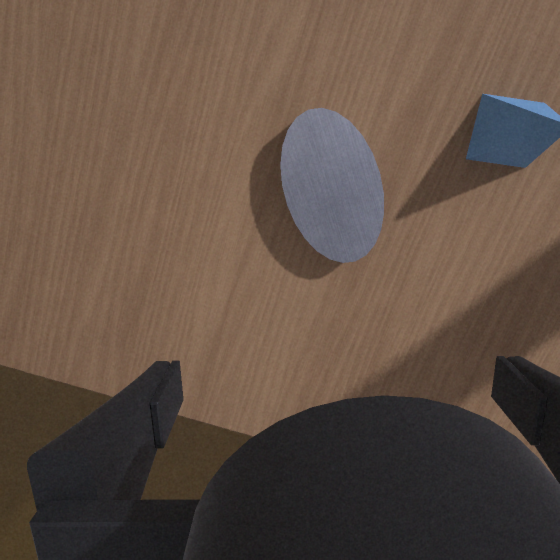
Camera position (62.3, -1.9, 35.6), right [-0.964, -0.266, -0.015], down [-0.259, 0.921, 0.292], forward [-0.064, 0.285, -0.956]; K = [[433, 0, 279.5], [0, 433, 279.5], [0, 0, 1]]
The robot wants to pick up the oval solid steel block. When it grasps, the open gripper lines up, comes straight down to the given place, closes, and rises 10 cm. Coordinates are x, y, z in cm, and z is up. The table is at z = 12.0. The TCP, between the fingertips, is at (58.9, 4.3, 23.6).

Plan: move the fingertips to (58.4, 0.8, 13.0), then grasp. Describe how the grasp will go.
It's held firmly, and lifts cleanly.

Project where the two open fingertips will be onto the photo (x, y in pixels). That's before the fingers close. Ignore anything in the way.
(250, 222) and (436, 218)

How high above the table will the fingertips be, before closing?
1.0 cm

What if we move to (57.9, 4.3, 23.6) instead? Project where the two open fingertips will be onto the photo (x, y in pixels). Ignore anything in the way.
(214, 388) and (524, 384)

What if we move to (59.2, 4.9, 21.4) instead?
(184, 359) and (451, 356)
